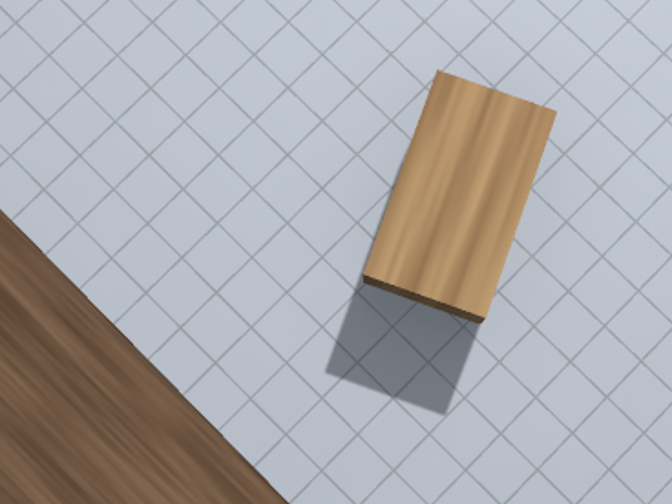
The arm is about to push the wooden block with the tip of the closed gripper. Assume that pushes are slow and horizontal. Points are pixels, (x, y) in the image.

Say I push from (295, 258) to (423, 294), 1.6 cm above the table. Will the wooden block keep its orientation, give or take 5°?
No.
